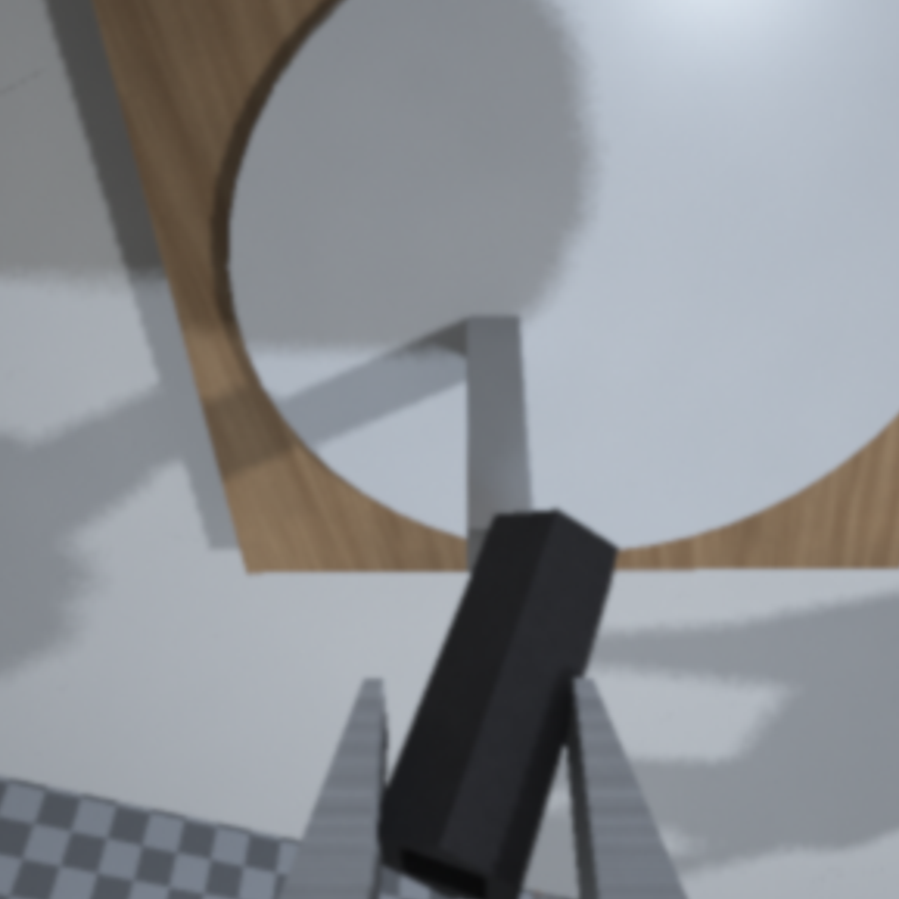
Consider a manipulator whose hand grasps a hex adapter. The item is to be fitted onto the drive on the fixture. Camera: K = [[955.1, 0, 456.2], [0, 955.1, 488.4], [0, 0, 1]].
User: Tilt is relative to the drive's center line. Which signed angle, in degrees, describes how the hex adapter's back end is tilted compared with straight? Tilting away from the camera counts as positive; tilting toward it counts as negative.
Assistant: +7°

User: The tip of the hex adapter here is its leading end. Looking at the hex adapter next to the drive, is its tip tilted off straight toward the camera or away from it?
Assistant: Its tip is tilted off toward the camera.

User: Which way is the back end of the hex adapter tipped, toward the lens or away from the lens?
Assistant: Away from the lens

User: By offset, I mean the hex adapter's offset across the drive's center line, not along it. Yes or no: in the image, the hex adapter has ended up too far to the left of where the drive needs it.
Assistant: No

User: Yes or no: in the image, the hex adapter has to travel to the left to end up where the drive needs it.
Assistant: Yes

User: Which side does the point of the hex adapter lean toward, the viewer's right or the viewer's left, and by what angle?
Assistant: The viewer's right, 19°

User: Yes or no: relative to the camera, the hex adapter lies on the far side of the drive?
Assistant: No

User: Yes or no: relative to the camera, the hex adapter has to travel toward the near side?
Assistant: No
